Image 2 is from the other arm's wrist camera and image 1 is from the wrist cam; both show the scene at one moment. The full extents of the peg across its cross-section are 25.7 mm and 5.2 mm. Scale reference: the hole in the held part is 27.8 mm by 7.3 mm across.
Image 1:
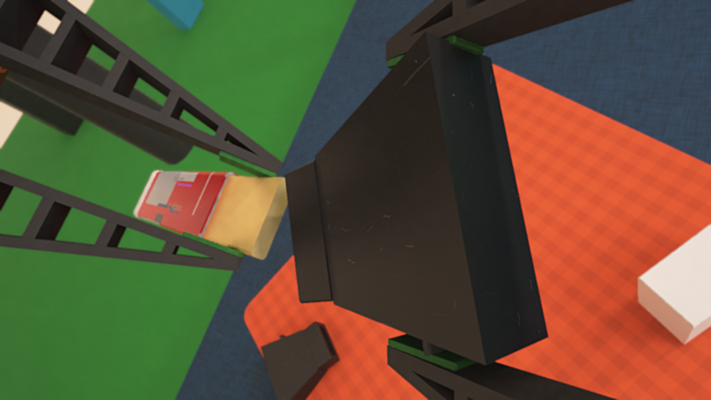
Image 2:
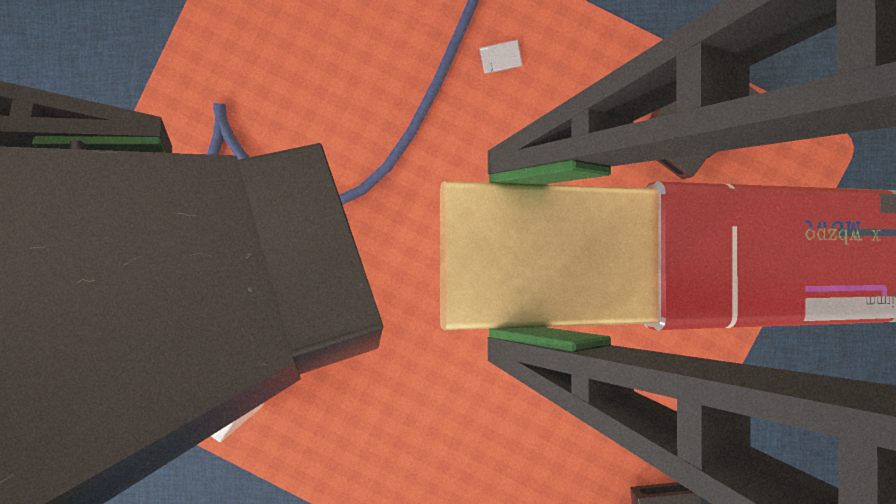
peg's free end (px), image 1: [273, 218]
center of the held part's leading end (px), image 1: [313, 235]
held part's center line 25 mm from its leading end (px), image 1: [373, 219]
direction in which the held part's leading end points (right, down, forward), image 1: [-0.65, 0.22, 0.73]
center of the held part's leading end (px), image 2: [350, 246]
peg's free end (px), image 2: [443, 255]
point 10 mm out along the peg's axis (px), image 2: [386, 255]
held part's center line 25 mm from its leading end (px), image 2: [202, 285]
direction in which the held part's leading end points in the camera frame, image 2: [0.92, -0.26, 0.29]
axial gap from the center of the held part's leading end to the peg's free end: 15.7 mm
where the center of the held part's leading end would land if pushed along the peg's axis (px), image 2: [436, 246]
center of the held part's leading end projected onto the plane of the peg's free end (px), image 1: [286, 229]
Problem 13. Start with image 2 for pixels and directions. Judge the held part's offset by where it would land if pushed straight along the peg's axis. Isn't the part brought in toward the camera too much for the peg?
No
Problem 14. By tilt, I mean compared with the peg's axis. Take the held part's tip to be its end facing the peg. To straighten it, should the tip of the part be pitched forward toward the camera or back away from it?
The tip should be pitched forward toward the camera.
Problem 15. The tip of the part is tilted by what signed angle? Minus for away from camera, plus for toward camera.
-3.9°
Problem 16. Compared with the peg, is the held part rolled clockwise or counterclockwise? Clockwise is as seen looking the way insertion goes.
counterclockwise
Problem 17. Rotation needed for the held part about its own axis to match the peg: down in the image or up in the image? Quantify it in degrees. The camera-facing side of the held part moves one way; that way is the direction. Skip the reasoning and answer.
23.1° down
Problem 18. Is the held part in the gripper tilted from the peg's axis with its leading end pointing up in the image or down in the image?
up
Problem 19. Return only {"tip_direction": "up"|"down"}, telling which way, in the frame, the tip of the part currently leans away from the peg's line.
{"tip_direction": "up"}
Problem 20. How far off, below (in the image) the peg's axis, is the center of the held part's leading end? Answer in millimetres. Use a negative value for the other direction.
-1.6
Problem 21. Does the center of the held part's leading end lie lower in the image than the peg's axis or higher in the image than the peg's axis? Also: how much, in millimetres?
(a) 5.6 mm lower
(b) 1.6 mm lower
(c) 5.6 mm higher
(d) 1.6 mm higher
d
